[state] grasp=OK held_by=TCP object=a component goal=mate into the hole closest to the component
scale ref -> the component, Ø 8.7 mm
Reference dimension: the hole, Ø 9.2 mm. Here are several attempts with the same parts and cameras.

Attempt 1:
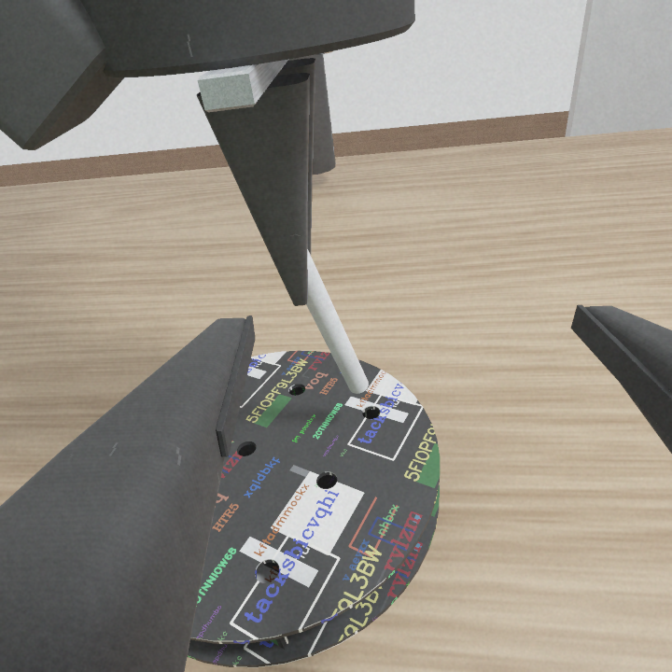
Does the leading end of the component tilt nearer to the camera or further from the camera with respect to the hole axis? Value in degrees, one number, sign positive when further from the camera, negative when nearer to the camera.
+11
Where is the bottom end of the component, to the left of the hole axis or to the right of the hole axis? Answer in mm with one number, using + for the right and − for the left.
-4.4
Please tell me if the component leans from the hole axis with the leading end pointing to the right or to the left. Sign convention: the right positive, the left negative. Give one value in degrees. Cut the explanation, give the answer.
+12
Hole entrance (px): (371,412)
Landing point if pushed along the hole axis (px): (364,430)
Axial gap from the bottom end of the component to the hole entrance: 28.5 mm

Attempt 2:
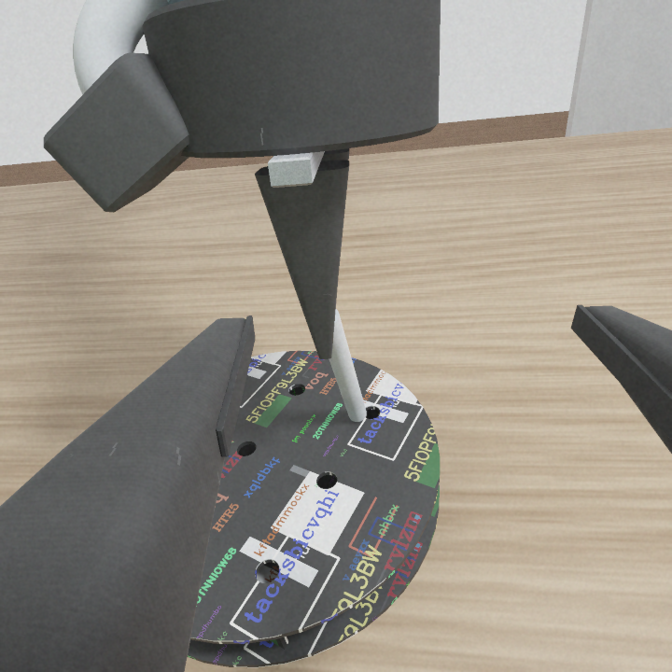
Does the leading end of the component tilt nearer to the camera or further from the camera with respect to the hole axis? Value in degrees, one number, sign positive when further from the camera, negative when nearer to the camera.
+17
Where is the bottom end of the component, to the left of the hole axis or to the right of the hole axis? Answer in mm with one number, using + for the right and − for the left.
-6.7
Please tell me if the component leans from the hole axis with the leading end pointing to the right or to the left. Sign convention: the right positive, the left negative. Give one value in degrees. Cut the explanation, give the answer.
+5
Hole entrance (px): (371,412)
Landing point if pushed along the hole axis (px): (358,418)
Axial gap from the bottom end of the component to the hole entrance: 3.3 mm

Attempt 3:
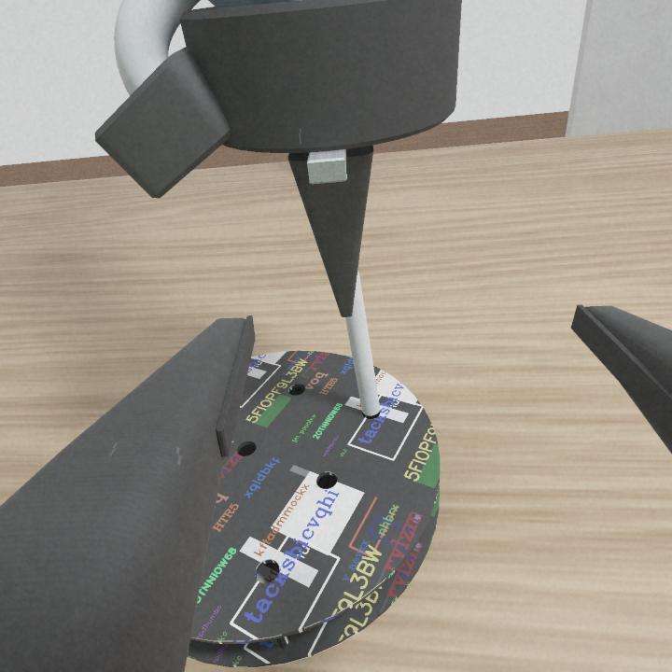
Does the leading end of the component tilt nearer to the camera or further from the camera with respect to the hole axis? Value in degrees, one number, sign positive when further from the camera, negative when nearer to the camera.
-1
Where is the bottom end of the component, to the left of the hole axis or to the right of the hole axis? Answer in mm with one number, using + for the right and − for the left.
0.0
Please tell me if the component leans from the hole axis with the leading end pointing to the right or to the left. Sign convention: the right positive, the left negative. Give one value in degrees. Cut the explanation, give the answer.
+3
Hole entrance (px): (371,412)
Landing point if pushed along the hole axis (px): (371,412)
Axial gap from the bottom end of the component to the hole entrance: 2.2 mm

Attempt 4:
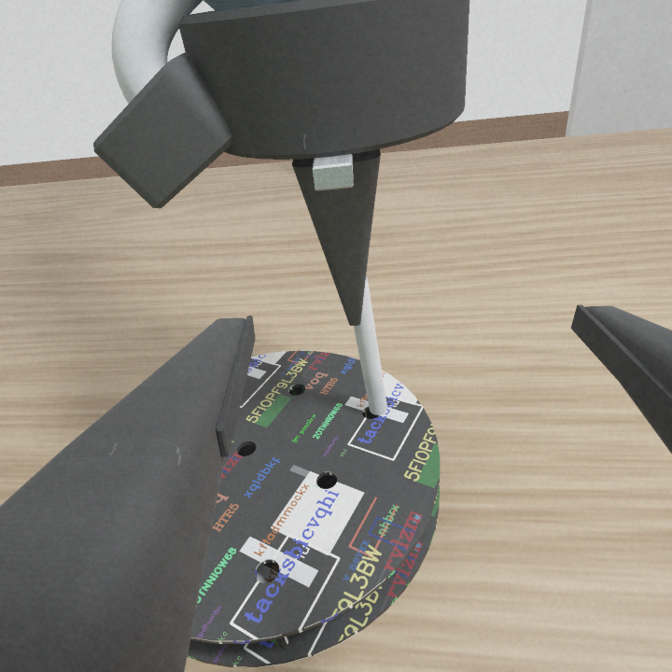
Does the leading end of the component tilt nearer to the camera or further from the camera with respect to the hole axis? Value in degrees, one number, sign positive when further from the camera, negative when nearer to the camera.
+5
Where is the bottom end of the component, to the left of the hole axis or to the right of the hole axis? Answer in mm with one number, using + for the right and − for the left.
+3.7
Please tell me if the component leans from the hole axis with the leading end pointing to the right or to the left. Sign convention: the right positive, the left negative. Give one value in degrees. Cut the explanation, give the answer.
+3
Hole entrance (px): (371,412)
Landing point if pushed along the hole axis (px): (378,411)
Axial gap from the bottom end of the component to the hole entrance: 2.3 mm

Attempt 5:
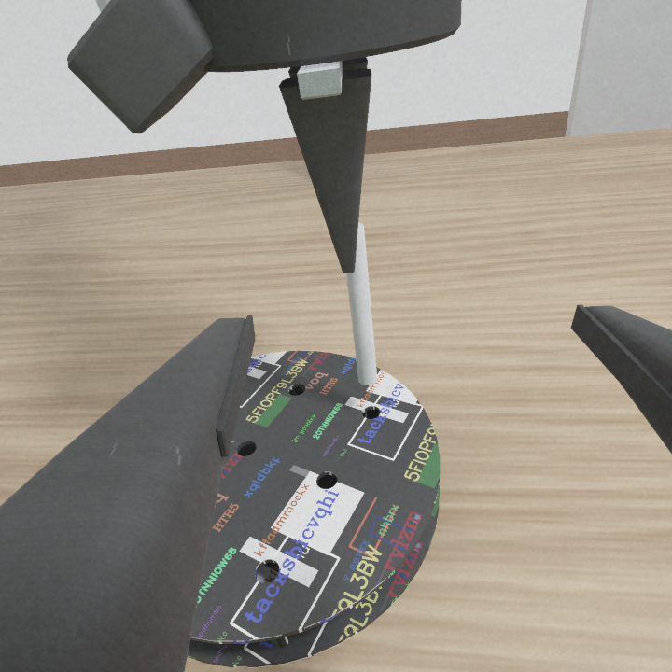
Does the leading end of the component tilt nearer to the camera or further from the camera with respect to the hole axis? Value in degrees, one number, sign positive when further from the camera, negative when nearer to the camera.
0
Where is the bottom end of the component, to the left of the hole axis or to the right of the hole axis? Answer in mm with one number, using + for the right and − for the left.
0.0
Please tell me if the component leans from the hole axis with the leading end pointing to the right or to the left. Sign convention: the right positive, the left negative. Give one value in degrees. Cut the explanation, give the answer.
0
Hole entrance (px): (371,412)
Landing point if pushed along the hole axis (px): (371,412)
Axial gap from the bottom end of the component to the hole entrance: 21.6 mm

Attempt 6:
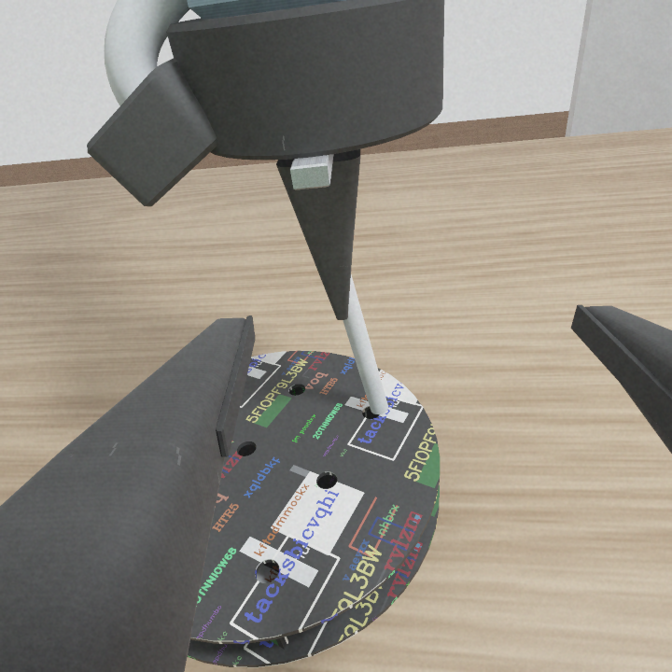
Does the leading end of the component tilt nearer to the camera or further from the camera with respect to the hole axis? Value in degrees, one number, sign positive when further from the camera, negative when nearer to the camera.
0
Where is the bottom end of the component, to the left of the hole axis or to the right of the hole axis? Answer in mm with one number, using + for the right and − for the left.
+4.2
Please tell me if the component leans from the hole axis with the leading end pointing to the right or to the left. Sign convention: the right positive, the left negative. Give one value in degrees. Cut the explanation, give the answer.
+8
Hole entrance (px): (371,412)
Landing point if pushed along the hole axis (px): (379,410)
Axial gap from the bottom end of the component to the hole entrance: 1.6 mm

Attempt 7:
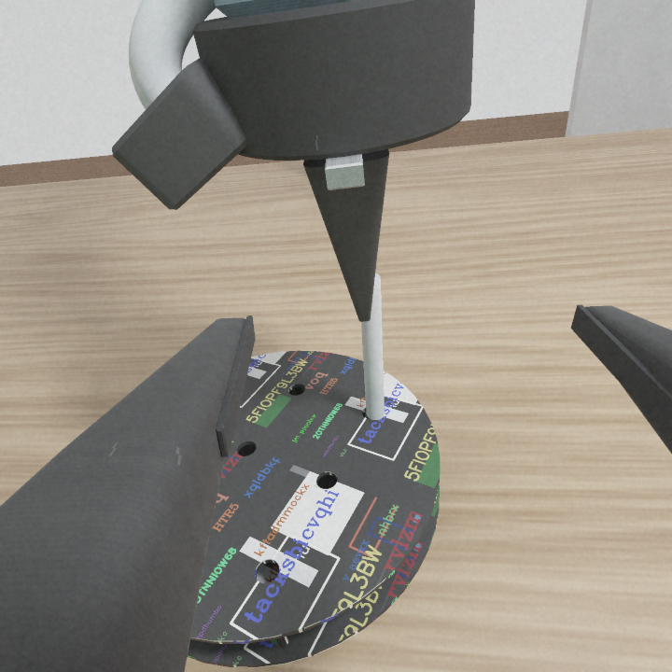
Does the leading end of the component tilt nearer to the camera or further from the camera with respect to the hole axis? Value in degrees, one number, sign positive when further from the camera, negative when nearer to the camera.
0
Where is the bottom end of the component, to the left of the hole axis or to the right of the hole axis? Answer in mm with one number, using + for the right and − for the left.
+2.0
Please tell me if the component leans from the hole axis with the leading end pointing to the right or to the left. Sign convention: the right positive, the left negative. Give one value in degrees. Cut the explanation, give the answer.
-2
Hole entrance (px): (371,412)
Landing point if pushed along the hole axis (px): (375,414)
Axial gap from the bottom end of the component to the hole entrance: 0.3 mm

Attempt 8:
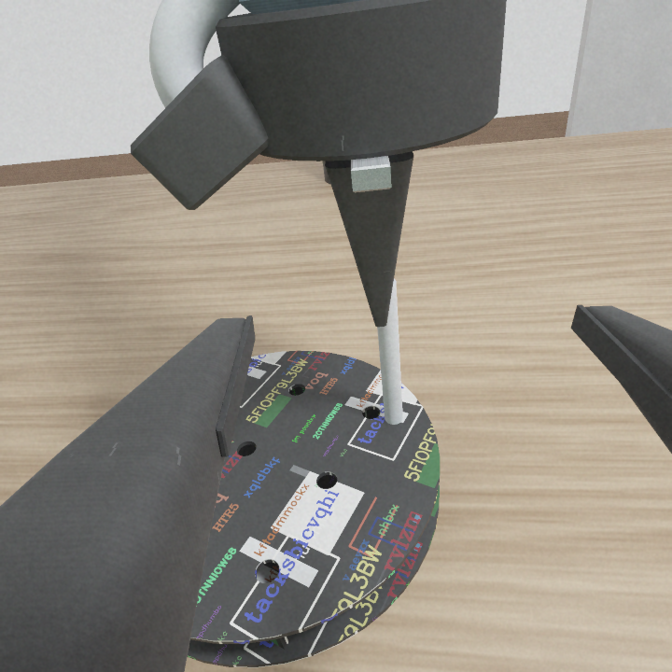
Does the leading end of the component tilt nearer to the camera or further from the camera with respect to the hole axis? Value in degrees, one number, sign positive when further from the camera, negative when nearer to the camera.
+1
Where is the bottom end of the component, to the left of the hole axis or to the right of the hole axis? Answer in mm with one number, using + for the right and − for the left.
+10.7
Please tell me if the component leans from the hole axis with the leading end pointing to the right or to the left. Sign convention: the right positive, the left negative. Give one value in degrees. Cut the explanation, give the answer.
0
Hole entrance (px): (371,412)
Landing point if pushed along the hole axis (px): (393,418)
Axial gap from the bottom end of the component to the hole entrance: 0.2 mm
